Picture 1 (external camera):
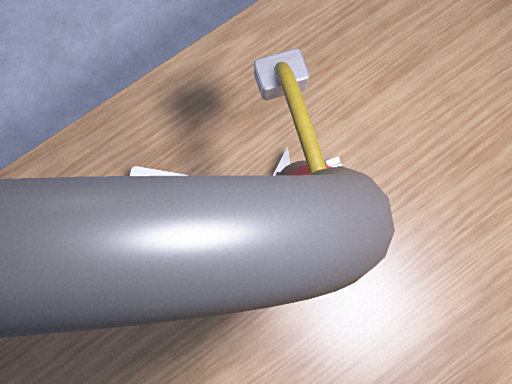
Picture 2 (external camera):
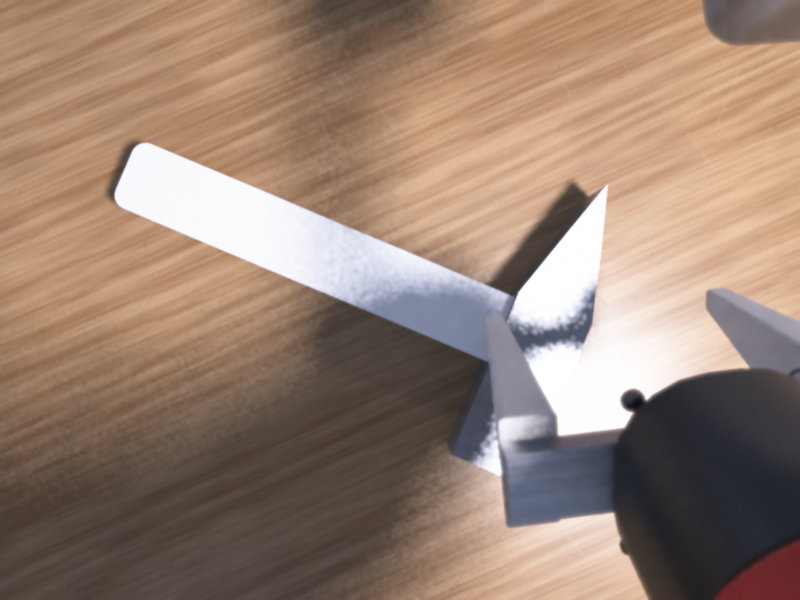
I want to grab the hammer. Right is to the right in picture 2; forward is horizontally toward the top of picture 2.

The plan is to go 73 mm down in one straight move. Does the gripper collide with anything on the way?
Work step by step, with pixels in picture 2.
Path of the gripper's tip: (604, 311) to (556, 312)
Height above the table: 89 mm to 16 mm
After 65 mm, a finger hits the hammer at (471, 329).
Answer: Yes.
